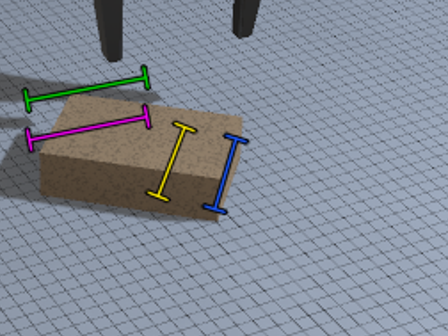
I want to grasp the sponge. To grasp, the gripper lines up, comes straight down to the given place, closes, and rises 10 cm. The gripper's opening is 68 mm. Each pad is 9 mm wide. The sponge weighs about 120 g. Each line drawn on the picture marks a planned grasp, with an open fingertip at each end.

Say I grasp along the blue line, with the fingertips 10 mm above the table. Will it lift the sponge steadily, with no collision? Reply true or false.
true
